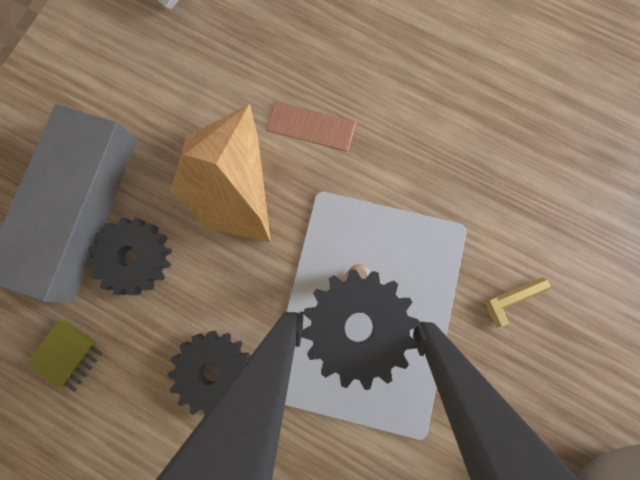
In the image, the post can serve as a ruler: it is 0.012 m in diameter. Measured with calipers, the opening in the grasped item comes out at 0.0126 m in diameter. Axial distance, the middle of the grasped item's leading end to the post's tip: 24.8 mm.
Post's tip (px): (359, 275)
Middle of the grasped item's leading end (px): (357, 326)
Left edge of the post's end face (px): (351, 275)
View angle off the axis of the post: 6°
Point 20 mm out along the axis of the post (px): (363, 273)
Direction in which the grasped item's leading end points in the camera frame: [0.01, 0.15, 0.99]
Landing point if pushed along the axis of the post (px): (353, 322)
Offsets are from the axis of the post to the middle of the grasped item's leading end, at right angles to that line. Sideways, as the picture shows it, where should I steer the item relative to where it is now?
Further right
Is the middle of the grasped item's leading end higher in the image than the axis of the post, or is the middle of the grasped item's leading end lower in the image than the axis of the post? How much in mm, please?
Lower, 24 mm
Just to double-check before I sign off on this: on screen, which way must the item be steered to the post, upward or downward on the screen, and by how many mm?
Upward, 24 mm
